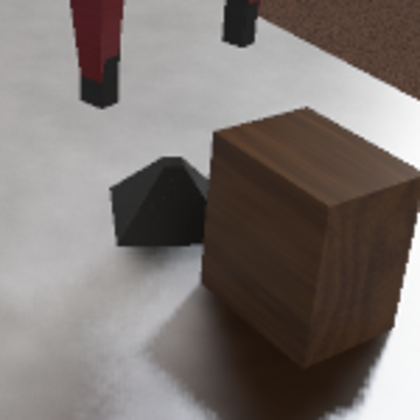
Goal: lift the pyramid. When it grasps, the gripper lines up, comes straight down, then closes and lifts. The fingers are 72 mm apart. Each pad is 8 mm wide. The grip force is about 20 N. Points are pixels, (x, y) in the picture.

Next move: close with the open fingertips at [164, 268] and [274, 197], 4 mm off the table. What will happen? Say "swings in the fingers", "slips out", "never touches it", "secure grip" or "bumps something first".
slips out
